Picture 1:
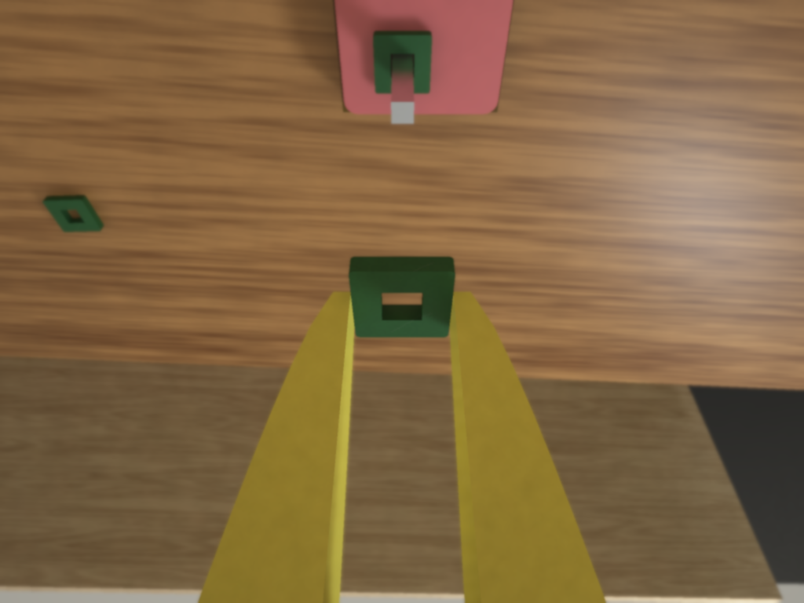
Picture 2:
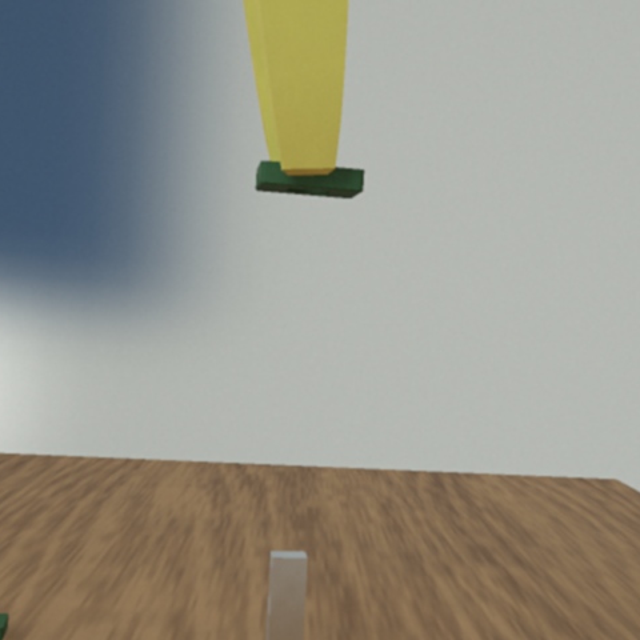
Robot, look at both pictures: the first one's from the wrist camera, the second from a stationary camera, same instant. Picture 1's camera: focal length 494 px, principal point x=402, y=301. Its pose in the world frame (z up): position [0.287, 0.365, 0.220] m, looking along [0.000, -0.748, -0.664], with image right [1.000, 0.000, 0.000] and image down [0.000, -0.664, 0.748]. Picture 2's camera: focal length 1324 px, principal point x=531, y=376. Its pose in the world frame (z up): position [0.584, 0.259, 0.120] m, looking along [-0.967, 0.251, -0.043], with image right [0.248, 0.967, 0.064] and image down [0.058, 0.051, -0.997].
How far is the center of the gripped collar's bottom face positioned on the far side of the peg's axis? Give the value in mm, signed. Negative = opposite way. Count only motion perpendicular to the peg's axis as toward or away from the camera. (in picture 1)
0

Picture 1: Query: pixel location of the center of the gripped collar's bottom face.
x=402, y=291

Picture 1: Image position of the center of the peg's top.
x=402, y=112

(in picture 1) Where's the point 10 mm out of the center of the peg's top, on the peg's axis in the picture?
x=402, y=128

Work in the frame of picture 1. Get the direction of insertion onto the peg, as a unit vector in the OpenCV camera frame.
[0.00, -0.75, 0.66]

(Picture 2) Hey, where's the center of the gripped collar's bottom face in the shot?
x=308, y=191

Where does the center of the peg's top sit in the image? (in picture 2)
x=289, y=554

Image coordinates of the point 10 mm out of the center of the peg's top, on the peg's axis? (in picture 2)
x=291, y=510

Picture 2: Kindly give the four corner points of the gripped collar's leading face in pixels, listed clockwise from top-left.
x=260, y=183, x=363, y=191, x=351, y=199, x=255, y=191

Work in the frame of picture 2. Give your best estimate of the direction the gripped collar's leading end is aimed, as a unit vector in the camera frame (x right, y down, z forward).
[-0.06, 1.00, 0.04]

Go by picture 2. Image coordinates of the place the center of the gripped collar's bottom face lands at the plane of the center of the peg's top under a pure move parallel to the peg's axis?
x=287, y=554

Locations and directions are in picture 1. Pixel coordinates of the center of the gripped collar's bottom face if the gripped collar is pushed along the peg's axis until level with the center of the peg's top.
x=402, y=113
